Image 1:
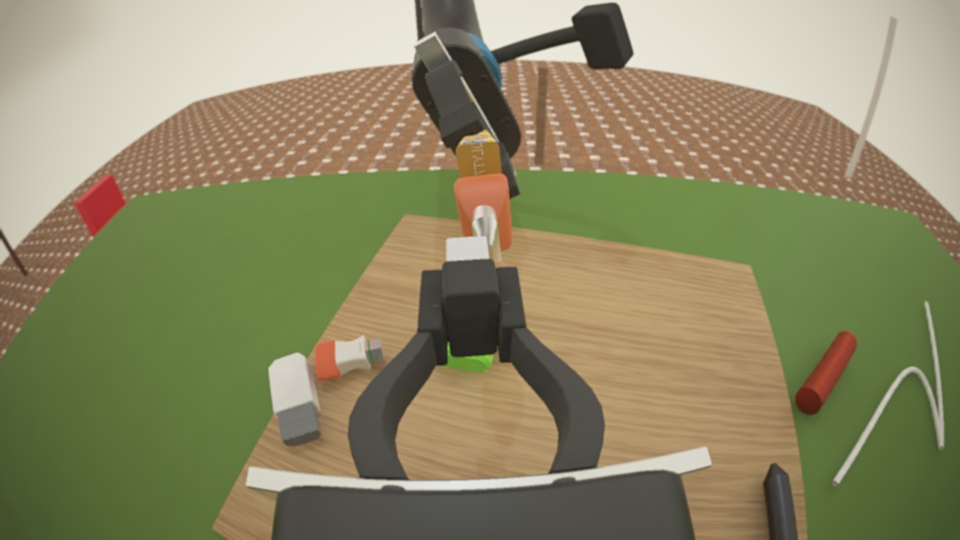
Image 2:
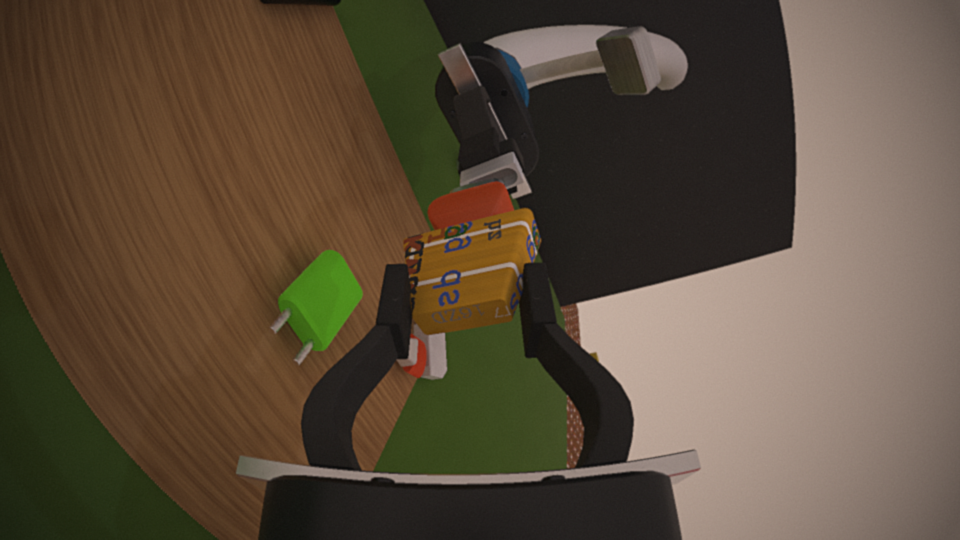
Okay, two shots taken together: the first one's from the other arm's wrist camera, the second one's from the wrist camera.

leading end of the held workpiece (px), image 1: (488, 254)
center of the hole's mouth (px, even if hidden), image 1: (467, 270)
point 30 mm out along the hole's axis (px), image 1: (463, 216)
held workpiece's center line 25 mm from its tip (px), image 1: (484, 215)
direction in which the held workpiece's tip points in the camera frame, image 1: [0.04, 0.69, -0.72]
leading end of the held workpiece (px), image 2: (477, 185)
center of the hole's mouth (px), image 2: (491, 183)
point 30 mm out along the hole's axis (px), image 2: (492, 219)
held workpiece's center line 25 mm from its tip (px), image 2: (473, 216)
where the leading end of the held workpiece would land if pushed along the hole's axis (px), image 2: (477, 173)
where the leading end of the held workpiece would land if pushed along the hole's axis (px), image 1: (491, 276)

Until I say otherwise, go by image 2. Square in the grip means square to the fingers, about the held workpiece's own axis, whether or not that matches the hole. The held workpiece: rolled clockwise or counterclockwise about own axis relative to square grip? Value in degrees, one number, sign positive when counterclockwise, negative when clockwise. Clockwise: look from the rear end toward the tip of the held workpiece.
+20

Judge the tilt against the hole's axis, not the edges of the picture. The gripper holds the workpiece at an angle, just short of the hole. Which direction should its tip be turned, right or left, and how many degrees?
Left, 3 degrees

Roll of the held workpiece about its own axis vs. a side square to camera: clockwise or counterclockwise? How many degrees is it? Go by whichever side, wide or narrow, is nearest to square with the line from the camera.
25° counterclockwise

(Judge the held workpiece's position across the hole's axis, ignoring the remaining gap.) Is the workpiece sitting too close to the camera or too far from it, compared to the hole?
Too close

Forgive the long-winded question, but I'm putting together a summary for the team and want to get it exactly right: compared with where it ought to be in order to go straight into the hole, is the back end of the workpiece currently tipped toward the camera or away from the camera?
Toward

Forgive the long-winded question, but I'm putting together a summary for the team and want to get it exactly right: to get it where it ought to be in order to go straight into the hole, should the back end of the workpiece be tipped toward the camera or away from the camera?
Away

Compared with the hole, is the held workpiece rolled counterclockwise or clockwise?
clockwise

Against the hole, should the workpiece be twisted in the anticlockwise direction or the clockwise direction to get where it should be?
anticlockwise

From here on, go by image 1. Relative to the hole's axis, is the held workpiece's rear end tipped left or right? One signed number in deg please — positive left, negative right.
-2

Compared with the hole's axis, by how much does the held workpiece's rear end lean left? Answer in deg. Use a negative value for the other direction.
-2

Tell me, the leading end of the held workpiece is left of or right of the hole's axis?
right

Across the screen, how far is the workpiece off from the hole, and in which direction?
7.8 mm to the right
